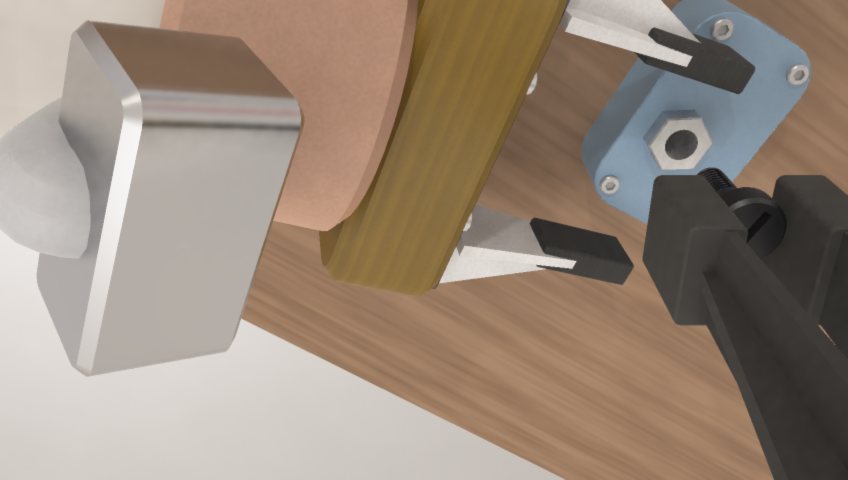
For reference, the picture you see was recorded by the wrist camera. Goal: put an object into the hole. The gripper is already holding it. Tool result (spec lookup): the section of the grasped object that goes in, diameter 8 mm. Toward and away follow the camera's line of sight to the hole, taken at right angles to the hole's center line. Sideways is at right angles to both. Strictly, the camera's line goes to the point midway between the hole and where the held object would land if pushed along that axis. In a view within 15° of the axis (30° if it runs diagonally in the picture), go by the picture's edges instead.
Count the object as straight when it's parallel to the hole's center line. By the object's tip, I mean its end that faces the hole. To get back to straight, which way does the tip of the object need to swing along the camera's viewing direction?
Toward the camera

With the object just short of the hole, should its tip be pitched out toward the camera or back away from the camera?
Out toward the camera

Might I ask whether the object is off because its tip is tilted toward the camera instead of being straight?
No

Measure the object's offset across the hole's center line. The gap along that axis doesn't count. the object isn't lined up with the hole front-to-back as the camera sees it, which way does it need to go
forward, toward the camera

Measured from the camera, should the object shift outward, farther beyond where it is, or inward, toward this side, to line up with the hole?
Inward

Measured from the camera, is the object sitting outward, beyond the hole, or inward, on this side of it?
Outward
